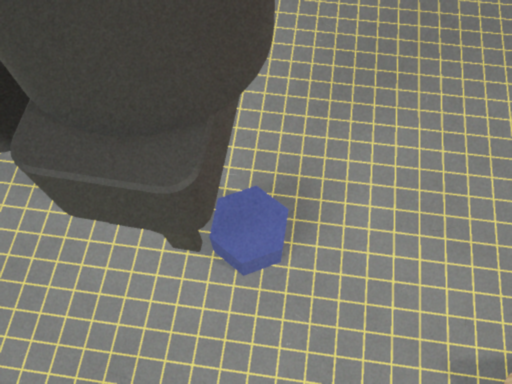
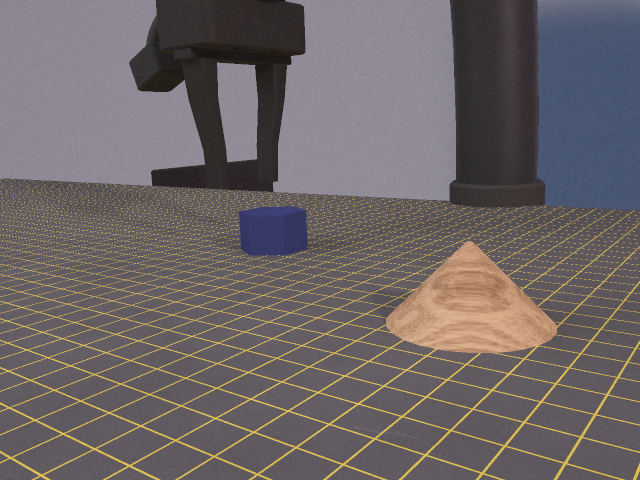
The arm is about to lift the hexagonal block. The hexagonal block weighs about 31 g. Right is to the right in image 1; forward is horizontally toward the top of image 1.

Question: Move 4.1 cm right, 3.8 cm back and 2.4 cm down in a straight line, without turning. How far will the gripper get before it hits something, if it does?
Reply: About 4.3 cm
